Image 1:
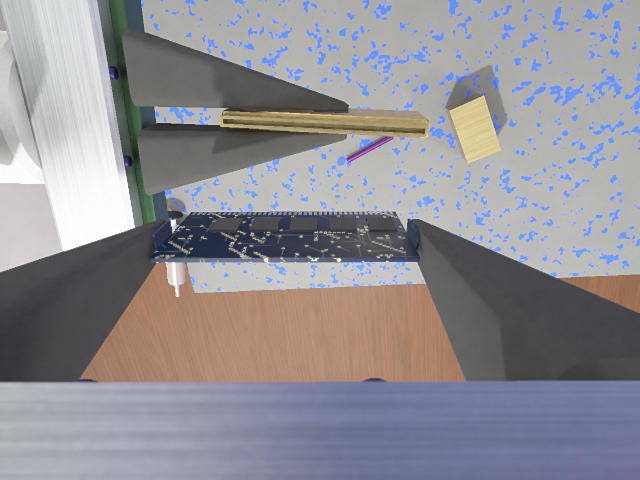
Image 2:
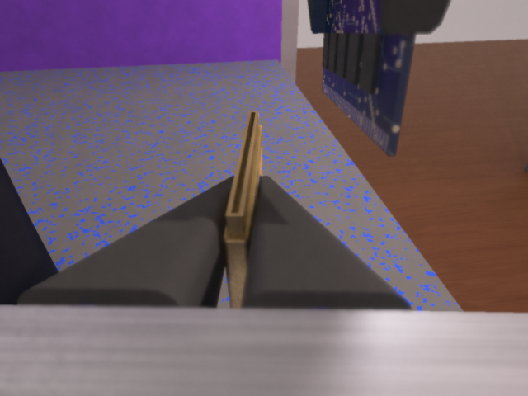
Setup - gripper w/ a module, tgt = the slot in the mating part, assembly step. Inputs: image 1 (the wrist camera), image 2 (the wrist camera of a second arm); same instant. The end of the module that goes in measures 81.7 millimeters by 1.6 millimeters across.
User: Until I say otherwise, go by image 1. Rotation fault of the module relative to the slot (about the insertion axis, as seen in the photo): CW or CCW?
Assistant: CCW

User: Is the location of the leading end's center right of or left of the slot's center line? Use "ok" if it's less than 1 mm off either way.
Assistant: Left

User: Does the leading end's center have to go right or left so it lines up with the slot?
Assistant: Right

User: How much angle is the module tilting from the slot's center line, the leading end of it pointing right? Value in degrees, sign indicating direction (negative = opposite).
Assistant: -6

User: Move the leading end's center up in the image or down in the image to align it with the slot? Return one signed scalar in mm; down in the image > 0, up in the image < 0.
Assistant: -32
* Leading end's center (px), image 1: (293, 213)
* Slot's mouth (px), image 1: (322, 126)
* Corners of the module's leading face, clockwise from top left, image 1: (196, 211), (390, 211), (390, 215), (196, 215)
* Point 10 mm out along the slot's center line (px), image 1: (319, 129)
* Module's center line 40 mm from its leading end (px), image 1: (285, 256)
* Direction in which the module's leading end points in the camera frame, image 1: [0.00, -0.39, 0.92]
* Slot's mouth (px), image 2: (246, 148)
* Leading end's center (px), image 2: (345, 112)
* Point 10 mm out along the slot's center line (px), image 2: (245, 121)
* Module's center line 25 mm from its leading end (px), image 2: (353, 21)
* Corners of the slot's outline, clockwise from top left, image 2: (251, 113), (255, 113), (239, 209), (231, 209)
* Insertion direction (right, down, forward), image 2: [0.02, 0.84, 0.54]
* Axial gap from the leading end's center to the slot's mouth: 16 mm
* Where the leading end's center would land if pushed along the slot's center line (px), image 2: (340, 158)
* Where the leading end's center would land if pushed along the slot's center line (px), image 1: (299, 201)
